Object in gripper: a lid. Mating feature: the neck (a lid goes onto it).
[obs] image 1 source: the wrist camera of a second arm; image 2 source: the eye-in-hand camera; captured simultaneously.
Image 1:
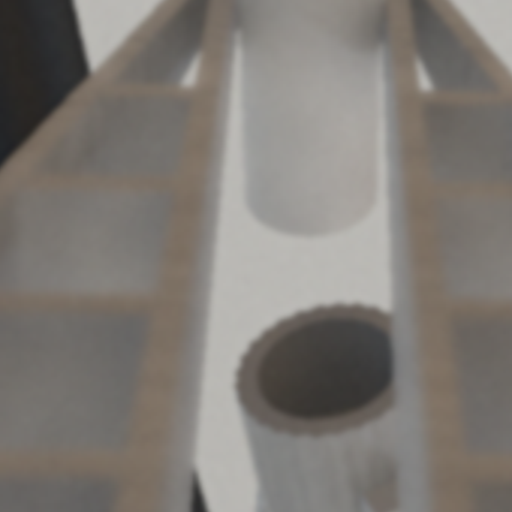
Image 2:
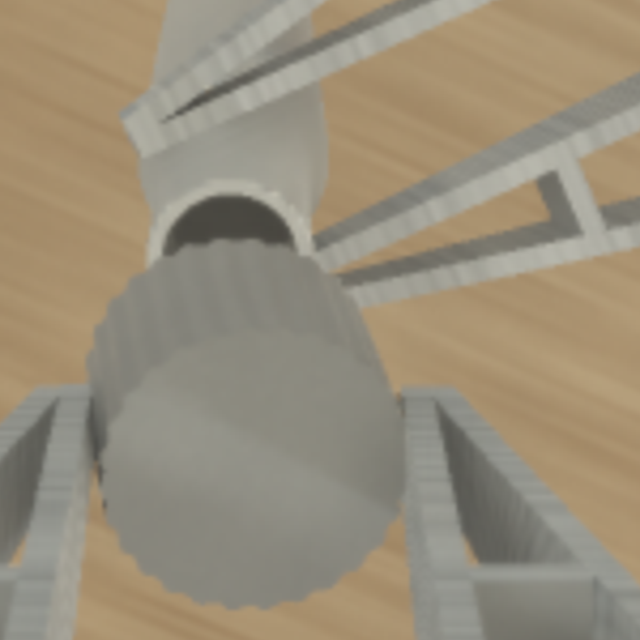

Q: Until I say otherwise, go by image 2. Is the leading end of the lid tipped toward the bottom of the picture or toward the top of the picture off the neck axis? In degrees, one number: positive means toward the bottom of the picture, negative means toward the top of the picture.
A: -7
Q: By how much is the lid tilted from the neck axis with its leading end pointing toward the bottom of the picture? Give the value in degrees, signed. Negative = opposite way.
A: -7
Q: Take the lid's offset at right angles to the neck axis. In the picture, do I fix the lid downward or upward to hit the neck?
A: Fix it upward in the picture.
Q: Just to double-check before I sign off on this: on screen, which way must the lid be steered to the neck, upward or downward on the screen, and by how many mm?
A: Upward, 1.7 mm
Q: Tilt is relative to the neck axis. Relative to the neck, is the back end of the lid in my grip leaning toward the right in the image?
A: Yes
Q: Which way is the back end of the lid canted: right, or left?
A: It's canted right.
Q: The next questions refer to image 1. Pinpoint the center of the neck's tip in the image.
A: [310, 193]
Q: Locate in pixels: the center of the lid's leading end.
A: [328, 366]
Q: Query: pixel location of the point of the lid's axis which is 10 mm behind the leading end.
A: [344, 444]
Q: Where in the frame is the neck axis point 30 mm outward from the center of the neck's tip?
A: [311, 434]
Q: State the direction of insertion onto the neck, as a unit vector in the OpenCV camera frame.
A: [0.04, -0.85, -0.52]
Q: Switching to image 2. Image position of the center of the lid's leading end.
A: [230, 372]
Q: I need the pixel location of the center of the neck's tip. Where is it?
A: [230, 260]
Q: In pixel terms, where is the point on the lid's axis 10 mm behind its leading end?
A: [248, 442]
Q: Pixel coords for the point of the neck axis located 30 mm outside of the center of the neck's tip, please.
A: [225, 387]
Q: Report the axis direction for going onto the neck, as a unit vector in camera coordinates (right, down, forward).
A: [-0.06, -0.24, 0.97]
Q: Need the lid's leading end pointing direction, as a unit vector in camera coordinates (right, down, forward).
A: [-0.17, -0.36, 0.92]
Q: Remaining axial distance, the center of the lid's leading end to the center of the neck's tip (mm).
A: 21.5 mm
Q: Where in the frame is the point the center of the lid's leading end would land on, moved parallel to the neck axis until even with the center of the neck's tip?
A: [233, 283]
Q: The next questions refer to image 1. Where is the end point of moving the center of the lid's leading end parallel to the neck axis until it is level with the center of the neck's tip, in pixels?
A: [329, 190]
